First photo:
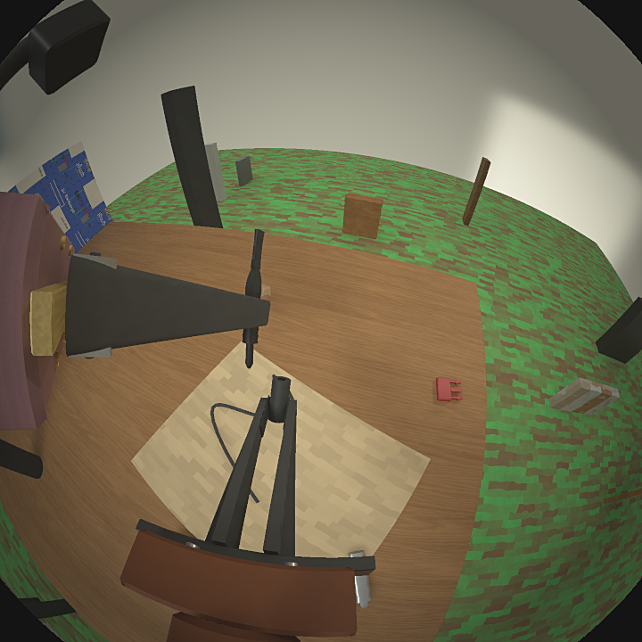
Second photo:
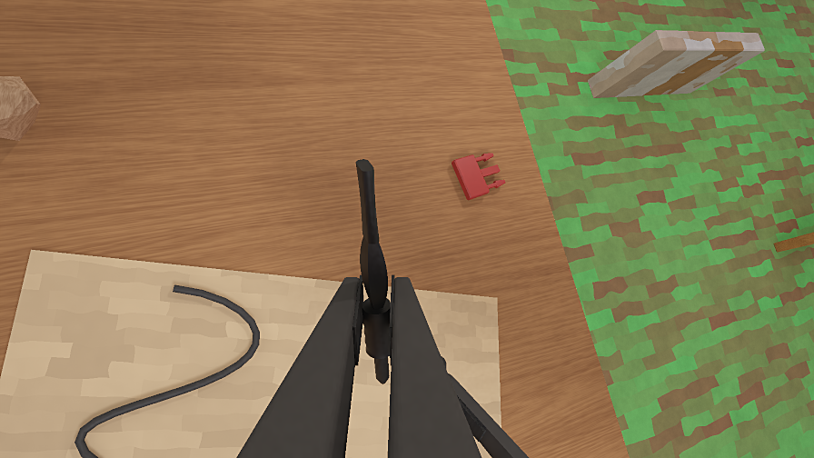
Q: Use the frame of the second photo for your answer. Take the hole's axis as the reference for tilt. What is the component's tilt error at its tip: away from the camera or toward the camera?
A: The tip is off by 3° away from the camera.
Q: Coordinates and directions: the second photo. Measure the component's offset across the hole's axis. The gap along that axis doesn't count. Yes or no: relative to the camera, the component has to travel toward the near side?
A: No
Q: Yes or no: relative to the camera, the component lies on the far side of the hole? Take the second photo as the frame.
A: No
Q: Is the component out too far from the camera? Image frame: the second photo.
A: No
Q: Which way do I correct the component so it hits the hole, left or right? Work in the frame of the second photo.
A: right
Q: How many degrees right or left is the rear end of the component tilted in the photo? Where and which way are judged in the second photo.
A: 2° left.
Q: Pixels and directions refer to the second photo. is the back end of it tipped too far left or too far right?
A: left
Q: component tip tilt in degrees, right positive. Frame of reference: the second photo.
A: 2
